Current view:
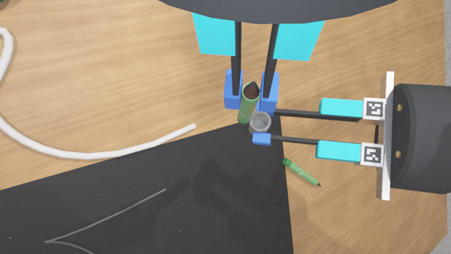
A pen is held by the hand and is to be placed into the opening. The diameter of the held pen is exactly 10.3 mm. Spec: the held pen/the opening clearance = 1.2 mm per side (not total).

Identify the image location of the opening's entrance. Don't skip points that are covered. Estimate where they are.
(260, 120)

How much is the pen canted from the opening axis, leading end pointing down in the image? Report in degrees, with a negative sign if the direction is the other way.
0

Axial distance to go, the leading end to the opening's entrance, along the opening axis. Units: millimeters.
Unclear when looking along the axis: about 0 to 13 mm. A look from the side would help.

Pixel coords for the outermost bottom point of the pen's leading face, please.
(243, 123)

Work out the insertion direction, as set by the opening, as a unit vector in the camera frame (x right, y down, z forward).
[0.05, 0.16, 0.99]

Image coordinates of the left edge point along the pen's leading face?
(238, 118)

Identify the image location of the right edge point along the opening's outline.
(268, 120)

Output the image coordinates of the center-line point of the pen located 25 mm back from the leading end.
(245, 112)

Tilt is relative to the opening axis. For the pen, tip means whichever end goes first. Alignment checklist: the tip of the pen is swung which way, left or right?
left

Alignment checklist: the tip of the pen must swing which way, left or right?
right

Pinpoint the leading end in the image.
(243, 118)

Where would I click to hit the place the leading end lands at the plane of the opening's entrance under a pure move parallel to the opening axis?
(243, 119)

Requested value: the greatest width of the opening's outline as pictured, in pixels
16

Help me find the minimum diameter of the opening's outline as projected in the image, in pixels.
15

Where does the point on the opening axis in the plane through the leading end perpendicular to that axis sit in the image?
(260, 120)
